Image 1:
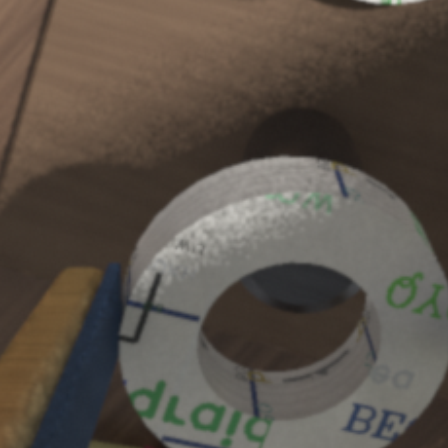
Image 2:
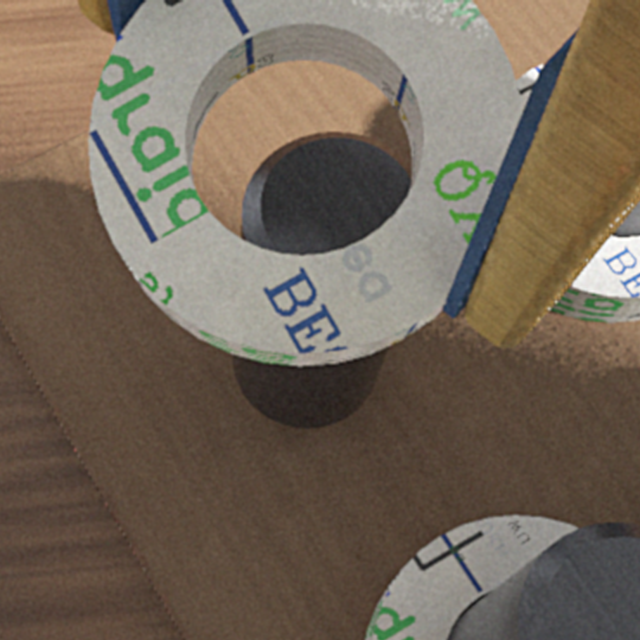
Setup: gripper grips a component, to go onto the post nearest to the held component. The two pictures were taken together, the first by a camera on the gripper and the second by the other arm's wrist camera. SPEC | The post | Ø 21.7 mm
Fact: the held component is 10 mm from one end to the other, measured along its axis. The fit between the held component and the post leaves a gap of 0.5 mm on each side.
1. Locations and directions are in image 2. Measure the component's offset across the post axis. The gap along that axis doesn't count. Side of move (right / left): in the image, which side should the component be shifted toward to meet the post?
Right
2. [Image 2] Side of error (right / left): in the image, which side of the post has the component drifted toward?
Left
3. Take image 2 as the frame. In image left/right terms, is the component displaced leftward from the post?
Yes
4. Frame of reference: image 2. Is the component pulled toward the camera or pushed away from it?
pulled
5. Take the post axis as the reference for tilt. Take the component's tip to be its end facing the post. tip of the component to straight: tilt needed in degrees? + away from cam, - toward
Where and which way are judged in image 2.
-14°
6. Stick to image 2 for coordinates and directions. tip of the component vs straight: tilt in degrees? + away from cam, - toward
+14°
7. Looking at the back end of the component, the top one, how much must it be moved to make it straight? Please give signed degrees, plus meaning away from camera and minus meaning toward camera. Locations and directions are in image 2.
+14°
